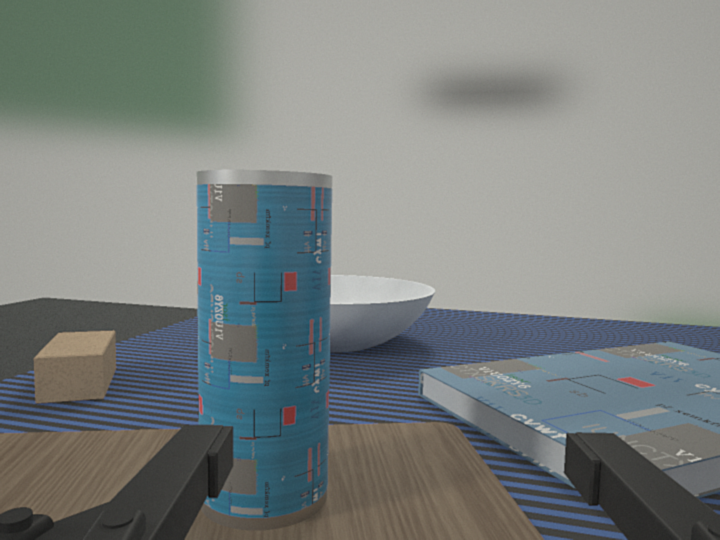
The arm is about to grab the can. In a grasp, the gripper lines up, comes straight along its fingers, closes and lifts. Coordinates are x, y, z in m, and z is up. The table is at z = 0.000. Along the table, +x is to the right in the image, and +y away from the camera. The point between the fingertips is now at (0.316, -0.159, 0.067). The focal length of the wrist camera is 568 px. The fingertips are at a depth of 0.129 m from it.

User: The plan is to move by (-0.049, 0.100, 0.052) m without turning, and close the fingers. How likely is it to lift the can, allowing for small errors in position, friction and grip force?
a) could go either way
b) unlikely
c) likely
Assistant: c

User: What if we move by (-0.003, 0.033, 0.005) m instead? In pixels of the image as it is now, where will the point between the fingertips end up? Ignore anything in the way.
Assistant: (379, 382)

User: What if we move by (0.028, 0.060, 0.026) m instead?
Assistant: (475, 299)

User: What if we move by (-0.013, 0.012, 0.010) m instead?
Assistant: (345, 389)

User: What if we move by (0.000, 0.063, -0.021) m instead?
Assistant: (384, 431)

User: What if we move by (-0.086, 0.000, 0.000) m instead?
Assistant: (21, 441)

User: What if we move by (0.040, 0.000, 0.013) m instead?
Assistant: (580, 395)
